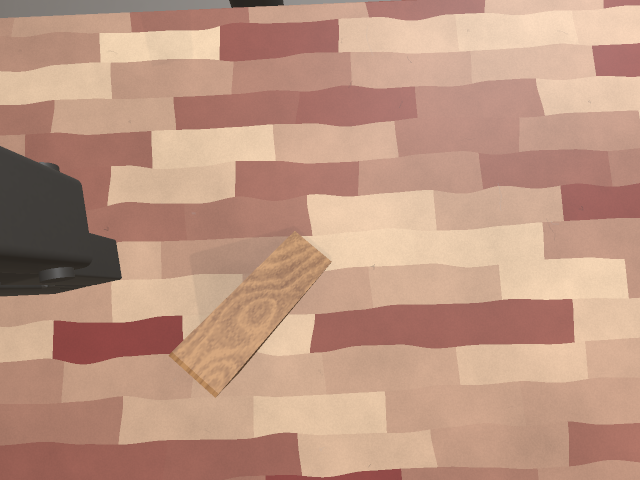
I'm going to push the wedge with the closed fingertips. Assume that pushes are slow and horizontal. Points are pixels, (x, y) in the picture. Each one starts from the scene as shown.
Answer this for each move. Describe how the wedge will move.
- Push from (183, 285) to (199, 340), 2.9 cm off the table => It slides, and turns counterclockwise by about 20° (seen from above).
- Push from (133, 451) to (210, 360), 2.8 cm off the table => It slides along with almost no turn.
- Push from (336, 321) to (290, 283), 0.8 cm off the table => It slides, and turns counterclockwise by about 25° (seen from above).
